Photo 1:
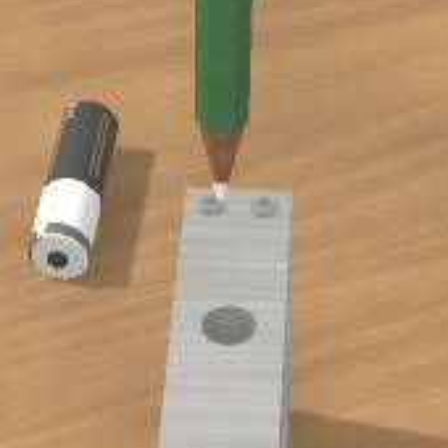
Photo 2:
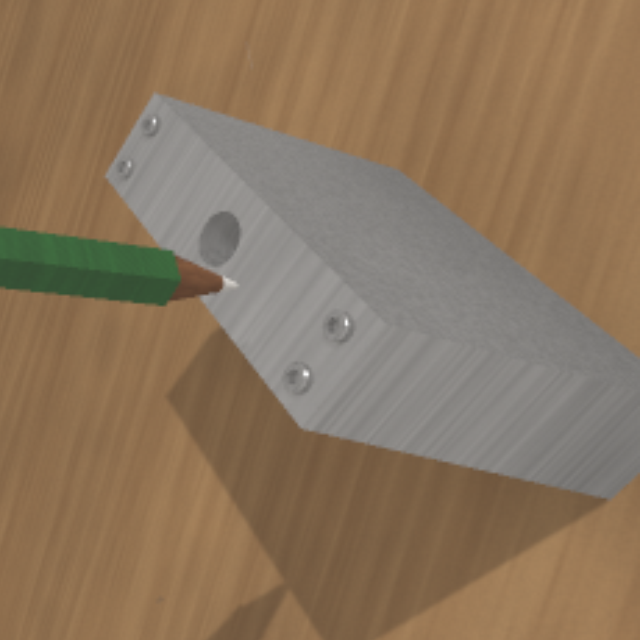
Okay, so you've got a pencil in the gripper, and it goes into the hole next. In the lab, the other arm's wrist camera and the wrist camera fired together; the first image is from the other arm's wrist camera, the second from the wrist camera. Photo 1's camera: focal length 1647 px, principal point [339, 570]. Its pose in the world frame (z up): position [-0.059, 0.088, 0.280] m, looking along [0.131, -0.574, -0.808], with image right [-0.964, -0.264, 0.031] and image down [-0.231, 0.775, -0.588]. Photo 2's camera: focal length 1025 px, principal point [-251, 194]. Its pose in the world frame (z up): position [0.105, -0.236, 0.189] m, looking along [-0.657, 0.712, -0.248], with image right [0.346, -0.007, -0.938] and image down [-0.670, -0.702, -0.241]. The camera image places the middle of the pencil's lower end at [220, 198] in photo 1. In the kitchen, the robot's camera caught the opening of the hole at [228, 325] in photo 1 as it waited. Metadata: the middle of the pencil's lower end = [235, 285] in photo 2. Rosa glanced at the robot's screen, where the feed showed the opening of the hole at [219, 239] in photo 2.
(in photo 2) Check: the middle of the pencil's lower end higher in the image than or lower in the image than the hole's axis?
Lower
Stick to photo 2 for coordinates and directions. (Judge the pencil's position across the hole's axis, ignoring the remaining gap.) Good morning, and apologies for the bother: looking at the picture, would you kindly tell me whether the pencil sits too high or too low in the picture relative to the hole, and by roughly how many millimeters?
Too low, by 7 mm
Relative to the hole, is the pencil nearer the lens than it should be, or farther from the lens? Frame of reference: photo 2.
Nearer
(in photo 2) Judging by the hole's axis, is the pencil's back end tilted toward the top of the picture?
No
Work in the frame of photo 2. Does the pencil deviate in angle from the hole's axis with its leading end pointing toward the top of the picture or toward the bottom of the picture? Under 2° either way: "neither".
Up
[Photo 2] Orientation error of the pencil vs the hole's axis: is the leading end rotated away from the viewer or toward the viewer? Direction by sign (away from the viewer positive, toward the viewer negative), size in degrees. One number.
8
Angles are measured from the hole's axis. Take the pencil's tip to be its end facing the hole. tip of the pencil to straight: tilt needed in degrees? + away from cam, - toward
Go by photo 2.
-8°
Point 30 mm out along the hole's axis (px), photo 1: [224, 198]
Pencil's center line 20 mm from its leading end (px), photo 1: [222, 99]
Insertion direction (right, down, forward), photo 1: [-0.03, 0.59, 0.81]
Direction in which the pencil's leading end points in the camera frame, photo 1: [-0.06, 0.72, 0.69]
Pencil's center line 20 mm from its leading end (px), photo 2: [135, 273]
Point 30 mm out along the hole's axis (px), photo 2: [73, 198]
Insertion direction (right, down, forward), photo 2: [0.94, 0.24, 0.25]
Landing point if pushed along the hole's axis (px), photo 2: [293, 301]
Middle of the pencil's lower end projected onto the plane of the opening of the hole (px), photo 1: [222, 243]
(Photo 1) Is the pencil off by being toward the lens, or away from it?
Away from the lens, 22 mm.
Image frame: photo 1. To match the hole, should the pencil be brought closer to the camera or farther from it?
Closer
